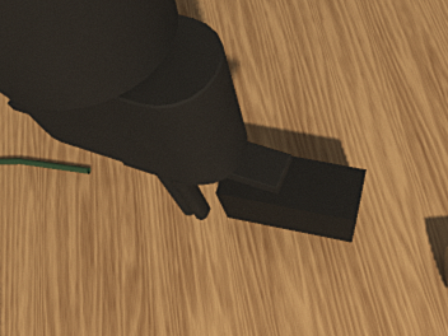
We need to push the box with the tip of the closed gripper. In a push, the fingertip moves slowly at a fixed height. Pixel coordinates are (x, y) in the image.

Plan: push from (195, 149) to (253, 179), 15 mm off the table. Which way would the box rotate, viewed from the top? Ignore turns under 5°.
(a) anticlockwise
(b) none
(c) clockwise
b
